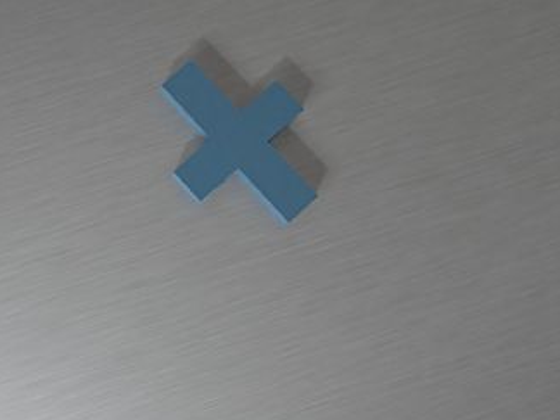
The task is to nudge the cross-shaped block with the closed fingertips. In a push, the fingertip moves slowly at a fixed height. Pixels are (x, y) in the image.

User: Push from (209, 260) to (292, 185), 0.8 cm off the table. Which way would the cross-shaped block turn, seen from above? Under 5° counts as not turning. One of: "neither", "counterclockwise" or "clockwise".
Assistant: counterclockwise
